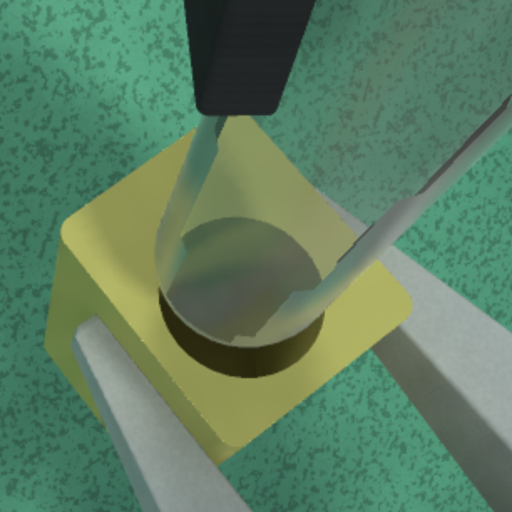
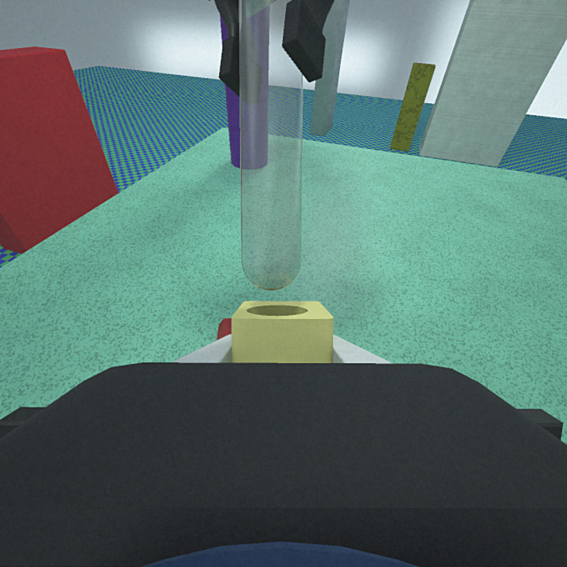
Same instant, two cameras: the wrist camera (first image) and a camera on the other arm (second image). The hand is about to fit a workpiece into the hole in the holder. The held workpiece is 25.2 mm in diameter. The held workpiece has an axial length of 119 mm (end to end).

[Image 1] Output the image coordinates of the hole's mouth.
(241, 295)

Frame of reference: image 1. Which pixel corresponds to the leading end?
(229, 280)

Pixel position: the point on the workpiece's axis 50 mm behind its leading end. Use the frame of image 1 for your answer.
(311, 155)

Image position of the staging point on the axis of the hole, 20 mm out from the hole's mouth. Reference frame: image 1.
(268, 257)

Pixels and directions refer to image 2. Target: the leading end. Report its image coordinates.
(271, 289)

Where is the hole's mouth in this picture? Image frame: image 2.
(277, 310)

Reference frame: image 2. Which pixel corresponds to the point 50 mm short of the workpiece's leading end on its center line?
(271, 168)

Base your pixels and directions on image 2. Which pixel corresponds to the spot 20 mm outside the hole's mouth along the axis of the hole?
(277, 262)

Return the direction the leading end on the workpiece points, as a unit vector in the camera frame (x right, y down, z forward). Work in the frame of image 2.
[0.00, 1.00, 0.09]

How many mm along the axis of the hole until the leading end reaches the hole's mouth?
8.3 mm

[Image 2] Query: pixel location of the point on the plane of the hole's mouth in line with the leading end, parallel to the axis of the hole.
(271, 309)

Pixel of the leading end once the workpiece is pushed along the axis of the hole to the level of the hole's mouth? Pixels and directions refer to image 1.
(219, 294)

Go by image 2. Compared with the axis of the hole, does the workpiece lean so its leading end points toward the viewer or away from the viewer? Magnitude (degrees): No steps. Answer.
0°

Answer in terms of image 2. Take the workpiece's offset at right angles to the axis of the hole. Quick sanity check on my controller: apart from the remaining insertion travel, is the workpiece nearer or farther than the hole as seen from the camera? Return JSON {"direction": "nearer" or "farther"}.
{"direction": "farther"}
